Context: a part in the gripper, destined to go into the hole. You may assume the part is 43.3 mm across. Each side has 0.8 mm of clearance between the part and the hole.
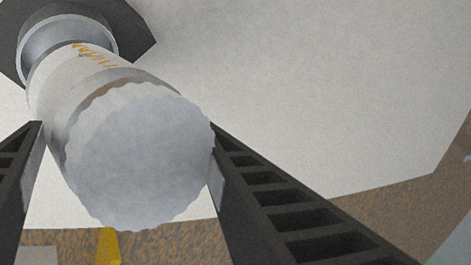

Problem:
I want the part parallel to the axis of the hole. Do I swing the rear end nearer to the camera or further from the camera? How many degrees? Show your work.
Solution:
Leading end at (73, 87)
50 mm back along its center line: (112, 128)
If it were straight, that would be at (86, 168)
The difference has a component of 29.3 px nearer to the camera
At about 2.17 px/mm, that's 29.3 / 2.17 = 13.5 mm
Its rear end leans asin(13.5 / 50) = 16° that way, so its leading end points further from the camera
Final answer: further, 16 degrees

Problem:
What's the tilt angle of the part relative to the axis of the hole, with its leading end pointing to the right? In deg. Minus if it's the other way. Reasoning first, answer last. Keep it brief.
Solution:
Leading end at (73, 87)
50 mm back along its center line: (112, 128)
If it were straight, that would be at (86, 168)
The difference has a component of 31.4 px to the right
At about 2.99 px/mm, that's 31.4 / 2.99 = 10.5 mm
Its rear end leans asin(10.5 / 50) = 12° that way, so its leading end points to the left
Final answer: -12

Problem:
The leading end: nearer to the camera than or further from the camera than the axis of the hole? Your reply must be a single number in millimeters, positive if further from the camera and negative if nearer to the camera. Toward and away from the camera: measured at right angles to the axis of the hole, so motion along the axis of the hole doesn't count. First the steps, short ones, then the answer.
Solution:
Leading end at (73, 87), hole at (67, 62)
Gap along the axis ≈ 17.2 mm
Pushed straight in, it lands at (70, 67)
Its miss has a component of 5.7 px further from the camera
Scale that way ≈ 1.82 px/mm
Offset = 5.7 / 1.82 = 3.1 mm
Final answer: +3.1
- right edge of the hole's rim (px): (114, 55)
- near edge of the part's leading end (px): (64, 45)
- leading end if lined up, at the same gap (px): (70, 82)
